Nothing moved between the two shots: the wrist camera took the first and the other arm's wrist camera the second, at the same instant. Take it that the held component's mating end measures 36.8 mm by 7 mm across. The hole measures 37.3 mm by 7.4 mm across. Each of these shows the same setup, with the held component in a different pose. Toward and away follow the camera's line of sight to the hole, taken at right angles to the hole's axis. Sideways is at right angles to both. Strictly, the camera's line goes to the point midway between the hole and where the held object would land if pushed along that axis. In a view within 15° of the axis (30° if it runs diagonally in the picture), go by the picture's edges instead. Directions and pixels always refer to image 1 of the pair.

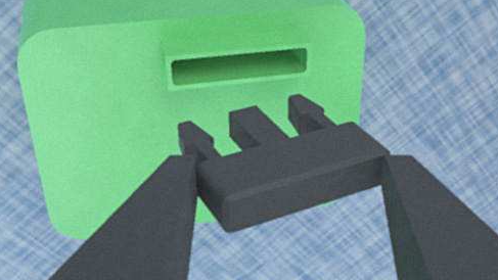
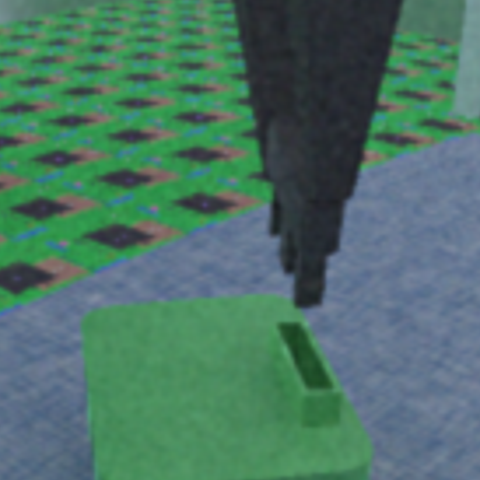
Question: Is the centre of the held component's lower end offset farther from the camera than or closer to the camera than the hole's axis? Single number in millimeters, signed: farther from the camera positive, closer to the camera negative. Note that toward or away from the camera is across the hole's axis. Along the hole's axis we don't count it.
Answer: 1.0
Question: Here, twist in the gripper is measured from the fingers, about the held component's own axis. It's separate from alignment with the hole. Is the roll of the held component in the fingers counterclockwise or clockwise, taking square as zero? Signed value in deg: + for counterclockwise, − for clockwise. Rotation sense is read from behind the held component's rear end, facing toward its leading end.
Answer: -1
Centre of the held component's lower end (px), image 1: (241, 120)
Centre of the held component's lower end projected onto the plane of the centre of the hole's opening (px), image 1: (223, 78)
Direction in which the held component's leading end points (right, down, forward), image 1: [-0.47, -0.51, 0.72]

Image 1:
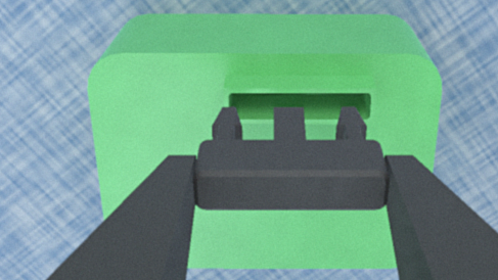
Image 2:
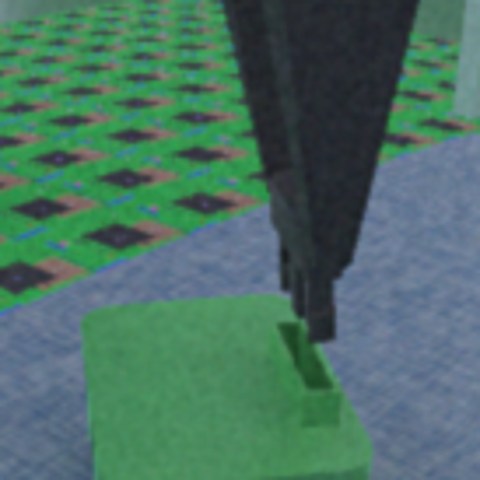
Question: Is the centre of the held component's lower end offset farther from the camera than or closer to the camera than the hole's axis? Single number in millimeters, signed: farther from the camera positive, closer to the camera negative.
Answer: -1.0
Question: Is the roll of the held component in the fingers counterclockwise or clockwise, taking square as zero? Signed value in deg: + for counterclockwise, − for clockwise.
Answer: 0
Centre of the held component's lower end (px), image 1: (288, 119)
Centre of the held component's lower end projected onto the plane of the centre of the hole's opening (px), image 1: (288, 103)
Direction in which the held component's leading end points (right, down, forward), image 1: [0.00, -0.53, 0.85]

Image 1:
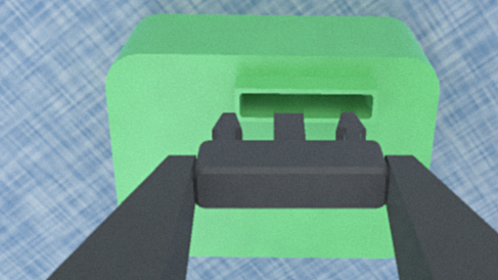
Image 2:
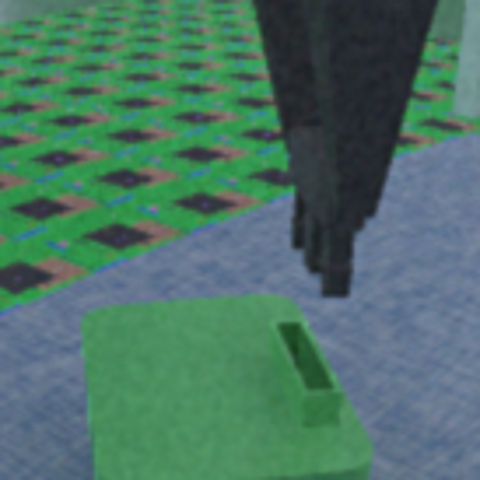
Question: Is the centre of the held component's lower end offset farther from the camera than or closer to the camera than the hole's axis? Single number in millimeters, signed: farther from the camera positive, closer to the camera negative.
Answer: -4.5
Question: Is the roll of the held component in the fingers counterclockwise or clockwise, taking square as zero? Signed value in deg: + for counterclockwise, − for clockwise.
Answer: 0
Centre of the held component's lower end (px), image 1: (288, 125)
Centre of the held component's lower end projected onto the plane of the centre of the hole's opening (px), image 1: (287, 92)
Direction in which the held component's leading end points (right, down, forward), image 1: [0.00, -0.48, 0.88]
